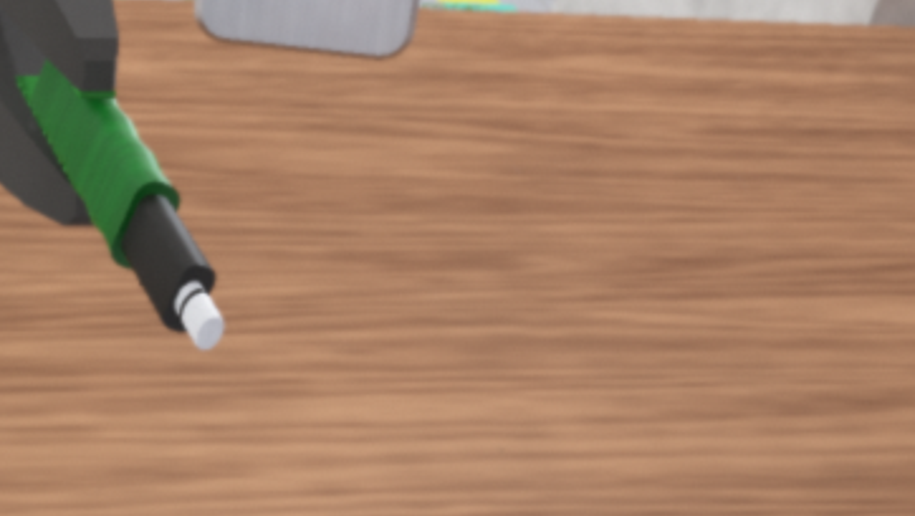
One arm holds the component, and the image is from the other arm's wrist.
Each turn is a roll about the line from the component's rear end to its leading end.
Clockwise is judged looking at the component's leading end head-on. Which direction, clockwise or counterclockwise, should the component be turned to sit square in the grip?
counterclockwise
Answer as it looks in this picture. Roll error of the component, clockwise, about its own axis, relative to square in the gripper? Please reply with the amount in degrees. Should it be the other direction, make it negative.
+20
